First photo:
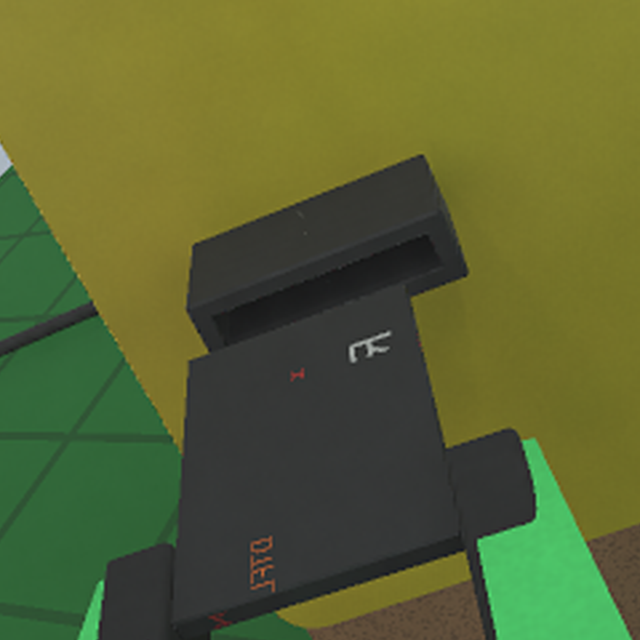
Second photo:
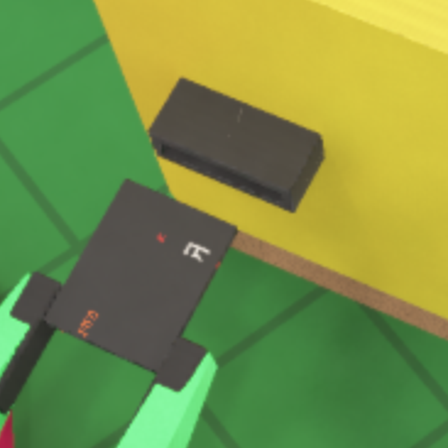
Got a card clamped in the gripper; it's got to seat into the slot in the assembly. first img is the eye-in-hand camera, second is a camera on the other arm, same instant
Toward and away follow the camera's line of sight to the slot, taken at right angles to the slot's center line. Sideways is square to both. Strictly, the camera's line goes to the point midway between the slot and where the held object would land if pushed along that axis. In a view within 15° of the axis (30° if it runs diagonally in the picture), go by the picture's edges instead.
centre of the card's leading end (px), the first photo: (298, 329)
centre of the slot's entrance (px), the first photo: (326, 293)
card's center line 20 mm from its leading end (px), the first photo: (309, 472)
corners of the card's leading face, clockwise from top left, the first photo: (188, 359), (403, 282), (410, 298), (196, 374)
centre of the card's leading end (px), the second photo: (182, 203)
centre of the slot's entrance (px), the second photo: (220, 173)
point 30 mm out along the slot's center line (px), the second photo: (147, 302)
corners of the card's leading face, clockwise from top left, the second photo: (125, 177), (237, 226), (239, 230), (128, 182)
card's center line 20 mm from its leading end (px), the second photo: (132, 293)
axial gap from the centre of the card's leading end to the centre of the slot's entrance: 10 mm
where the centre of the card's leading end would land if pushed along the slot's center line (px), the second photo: (207, 159)
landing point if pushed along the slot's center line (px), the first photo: (295, 274)
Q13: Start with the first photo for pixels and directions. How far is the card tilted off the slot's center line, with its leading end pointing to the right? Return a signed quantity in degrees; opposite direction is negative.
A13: -1
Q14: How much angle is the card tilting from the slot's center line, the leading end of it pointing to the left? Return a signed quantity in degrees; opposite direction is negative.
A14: +1
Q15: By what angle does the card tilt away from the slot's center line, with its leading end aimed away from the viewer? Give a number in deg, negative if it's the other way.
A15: -2
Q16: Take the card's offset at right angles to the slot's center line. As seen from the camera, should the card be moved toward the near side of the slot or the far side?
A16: far
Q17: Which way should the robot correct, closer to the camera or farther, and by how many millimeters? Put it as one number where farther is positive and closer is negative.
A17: +3 mm
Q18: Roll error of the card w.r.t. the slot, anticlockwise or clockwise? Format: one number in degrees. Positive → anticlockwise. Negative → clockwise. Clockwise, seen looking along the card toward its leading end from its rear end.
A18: -1
